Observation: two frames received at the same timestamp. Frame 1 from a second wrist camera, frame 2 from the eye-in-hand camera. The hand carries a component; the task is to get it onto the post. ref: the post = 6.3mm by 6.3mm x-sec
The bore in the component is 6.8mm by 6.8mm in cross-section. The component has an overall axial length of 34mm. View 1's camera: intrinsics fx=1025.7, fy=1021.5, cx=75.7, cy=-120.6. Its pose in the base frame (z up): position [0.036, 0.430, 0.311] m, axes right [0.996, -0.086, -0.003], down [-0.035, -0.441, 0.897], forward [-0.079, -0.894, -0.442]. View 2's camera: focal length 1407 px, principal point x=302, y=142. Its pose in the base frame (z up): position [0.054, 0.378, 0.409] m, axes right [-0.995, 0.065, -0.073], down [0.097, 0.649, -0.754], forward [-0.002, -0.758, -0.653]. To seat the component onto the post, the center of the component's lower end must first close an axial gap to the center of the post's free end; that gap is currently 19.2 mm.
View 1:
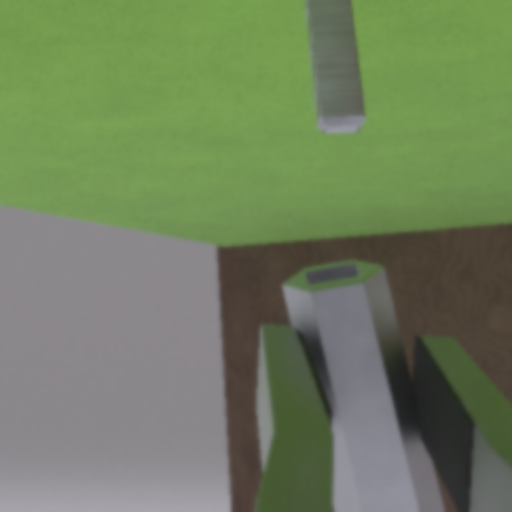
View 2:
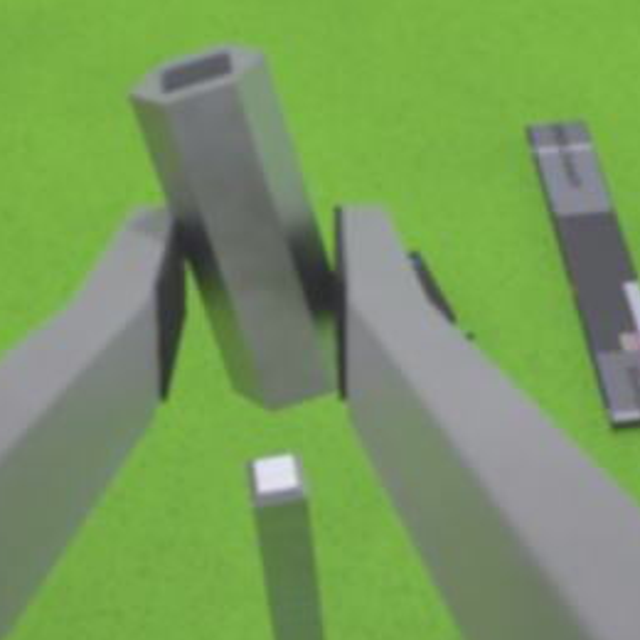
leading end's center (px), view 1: x=332, y=273
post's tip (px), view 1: x=341, y=129
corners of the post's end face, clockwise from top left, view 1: x=323, y=125, x=362, y=124, x=359, y=132, x=321, y=133
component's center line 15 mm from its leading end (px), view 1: x=361, y=394
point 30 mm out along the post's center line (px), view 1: x=368, y=365
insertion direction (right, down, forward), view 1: [0.00, -0.90, 0.44]
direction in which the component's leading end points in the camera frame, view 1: [-0.21, -0.97, 0.16]
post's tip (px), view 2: x=275, y=473
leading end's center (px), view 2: x=296, y=374
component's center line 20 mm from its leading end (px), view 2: x=239, y=203
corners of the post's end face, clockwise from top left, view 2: x=249, y=458, x=295, y=450, x=302, y=489, x=255, y=497
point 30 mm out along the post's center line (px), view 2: x=249, y=288
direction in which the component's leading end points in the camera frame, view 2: [0.27, 0.88, 0.38]
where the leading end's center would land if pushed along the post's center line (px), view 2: x=309, y=487
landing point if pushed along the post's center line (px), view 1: x=317, y=126

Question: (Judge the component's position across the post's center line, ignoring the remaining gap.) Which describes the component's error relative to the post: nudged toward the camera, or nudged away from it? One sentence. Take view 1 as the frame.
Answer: It's nudged toward the camera.

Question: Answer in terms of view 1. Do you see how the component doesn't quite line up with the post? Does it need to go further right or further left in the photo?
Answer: It needs to go further right.

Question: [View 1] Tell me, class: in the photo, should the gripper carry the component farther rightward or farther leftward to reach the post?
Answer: It should carry it farther rightward.

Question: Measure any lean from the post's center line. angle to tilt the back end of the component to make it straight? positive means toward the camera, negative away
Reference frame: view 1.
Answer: +19.2°

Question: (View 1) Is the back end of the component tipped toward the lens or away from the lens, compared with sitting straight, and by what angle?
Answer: Away from the lens, 19.2°
